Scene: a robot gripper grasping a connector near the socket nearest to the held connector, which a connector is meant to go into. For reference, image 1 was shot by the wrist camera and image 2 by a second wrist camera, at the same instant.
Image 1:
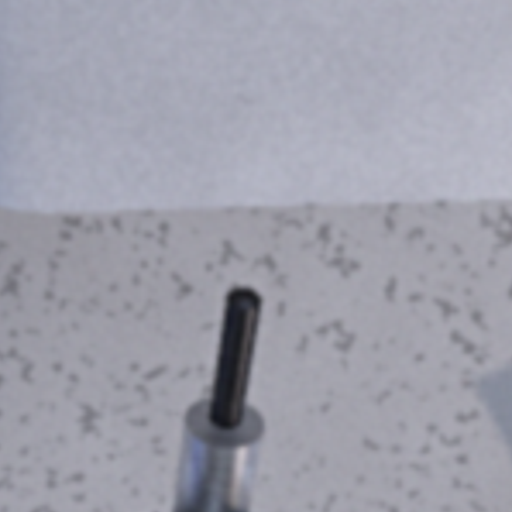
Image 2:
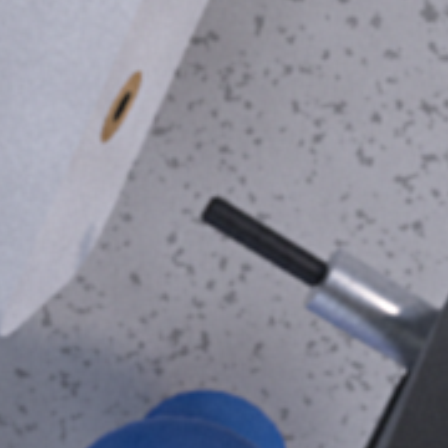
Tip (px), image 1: x=245, y=293
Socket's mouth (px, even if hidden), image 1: x=305, y=150
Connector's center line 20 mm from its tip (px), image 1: x=222, y=435
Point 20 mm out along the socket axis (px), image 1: x=298, y=319
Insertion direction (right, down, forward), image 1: [-0.02, -0.79, -0.61]
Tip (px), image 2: x=206, y=205
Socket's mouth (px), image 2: x=121, y=106
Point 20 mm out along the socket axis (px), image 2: x=261, y=178
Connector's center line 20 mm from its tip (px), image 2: x=334, y=284
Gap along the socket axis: 15.3 mm
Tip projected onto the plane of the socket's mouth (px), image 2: x=97, y=151
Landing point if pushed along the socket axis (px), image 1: x=246, y=160
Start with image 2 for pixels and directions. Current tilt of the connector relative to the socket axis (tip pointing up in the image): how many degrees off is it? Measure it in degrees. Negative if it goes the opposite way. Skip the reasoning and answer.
5
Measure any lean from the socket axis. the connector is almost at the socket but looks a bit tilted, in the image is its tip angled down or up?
its tip is angled up.
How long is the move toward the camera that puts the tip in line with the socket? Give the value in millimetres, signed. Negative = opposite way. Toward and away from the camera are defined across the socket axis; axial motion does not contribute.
0.1
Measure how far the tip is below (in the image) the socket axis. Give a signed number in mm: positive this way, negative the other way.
6.5
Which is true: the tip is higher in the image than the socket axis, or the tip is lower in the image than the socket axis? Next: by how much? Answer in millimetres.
6.5 mm lower
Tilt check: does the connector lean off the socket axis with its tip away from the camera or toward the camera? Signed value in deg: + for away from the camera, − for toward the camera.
-6
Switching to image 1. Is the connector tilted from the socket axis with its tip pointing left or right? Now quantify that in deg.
7 deg right
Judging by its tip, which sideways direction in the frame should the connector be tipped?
Left
